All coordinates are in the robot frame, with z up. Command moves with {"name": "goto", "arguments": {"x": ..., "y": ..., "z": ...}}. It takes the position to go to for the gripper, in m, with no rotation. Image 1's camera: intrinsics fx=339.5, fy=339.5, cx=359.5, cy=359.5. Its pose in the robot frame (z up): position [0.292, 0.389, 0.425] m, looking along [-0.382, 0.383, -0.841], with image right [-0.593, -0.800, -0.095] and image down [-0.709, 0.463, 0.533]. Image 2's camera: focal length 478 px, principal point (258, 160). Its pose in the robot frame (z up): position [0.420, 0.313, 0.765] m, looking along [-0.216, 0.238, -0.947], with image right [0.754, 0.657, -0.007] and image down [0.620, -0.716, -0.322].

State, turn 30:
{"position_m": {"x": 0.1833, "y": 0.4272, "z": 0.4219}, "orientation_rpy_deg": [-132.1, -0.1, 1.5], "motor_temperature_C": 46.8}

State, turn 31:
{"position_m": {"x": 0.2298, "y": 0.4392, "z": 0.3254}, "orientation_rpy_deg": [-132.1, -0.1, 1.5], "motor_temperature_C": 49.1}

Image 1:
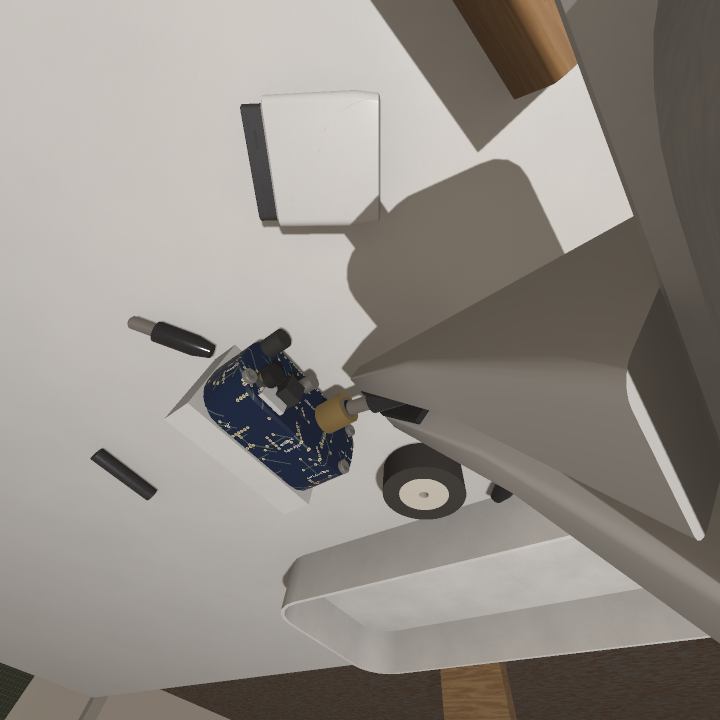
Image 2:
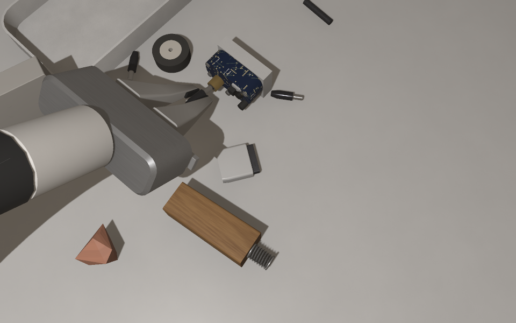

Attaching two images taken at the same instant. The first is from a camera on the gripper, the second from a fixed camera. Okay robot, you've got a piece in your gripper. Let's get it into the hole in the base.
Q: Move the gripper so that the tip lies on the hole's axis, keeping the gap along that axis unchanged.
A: {"name": "goto", "arguments": {"x": 0.2298, "y": 0.4392, "z": 0.3241}}

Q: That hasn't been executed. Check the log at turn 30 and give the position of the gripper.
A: {"x": 0.1833, "y": 0.4272, "z": 0.4219}
